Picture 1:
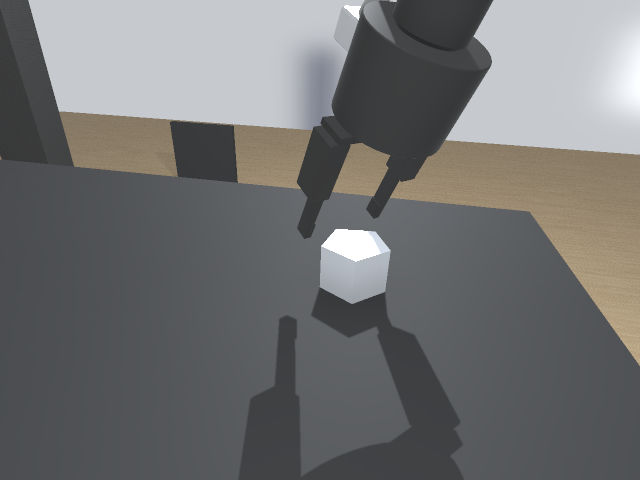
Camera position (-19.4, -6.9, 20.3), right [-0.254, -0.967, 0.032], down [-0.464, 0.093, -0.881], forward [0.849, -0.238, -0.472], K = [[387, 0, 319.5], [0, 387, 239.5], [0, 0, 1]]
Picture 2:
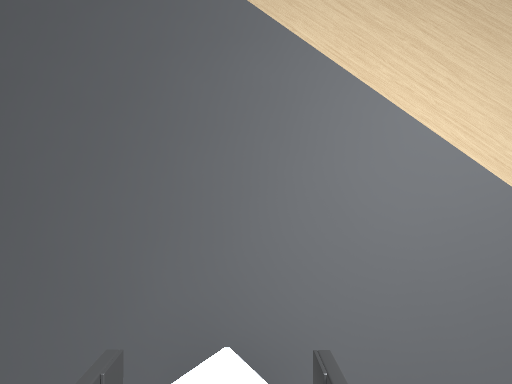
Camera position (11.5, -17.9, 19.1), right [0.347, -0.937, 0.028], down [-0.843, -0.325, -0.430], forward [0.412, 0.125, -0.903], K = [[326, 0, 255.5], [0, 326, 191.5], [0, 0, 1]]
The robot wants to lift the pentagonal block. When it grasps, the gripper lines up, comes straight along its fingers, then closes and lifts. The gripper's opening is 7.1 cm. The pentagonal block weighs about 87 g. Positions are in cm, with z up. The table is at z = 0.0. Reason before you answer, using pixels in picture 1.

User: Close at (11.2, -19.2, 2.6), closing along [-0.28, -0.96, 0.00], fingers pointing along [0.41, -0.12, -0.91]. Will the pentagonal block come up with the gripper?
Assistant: Open fingertips: (320, 240) and (394, 243)
Their height above the table: 2.6 cm
Way in: clear.
The fingers overlap it by 2.1 cm from their tips.
Width at the pads: 3.9 cm
Once gripped, the pads press on it about 20° from head-on.
Weight: about 87 g
Center of mass: (353, 263)
The pads can hold that.
Answer: Yes.
